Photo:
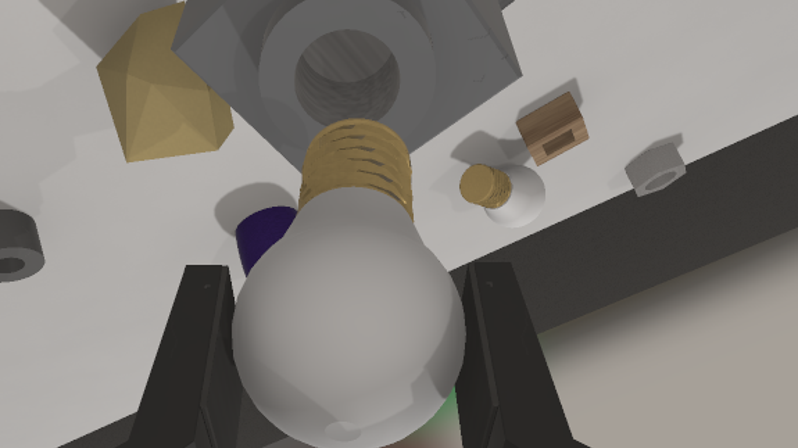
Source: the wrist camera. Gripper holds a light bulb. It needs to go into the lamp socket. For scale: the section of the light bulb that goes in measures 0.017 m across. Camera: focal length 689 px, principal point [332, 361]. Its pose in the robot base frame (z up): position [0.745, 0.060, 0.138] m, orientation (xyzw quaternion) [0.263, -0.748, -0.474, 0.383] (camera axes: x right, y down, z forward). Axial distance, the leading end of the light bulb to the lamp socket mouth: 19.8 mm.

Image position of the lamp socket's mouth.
[347, 82]

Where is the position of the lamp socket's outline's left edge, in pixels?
[294, 84]

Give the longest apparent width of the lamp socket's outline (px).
106

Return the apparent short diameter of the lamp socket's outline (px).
100

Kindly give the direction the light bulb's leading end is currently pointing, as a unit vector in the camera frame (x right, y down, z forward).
[0.06, -0.78, 0.63]

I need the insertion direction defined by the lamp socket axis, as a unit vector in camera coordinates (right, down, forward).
[0.01, -0.77, 0.64]

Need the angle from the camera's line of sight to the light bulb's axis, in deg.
35

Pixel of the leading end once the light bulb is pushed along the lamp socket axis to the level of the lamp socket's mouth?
[355, 97]

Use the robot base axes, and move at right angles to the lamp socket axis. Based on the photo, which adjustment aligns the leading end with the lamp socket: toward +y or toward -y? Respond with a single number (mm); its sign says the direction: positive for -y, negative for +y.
+0.5

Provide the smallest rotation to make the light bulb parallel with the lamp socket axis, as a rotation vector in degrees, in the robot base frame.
[2, -1, -1]

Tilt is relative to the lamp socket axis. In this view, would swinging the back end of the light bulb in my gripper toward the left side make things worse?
Yes

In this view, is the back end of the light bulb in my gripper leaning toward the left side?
Yes

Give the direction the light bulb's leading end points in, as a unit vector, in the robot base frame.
[-0.52, -0.04, -0.85]

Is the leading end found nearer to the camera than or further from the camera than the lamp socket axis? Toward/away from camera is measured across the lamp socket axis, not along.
Further

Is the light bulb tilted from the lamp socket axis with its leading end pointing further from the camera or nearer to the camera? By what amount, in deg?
1° nearer

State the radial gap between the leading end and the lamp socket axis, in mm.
3.1
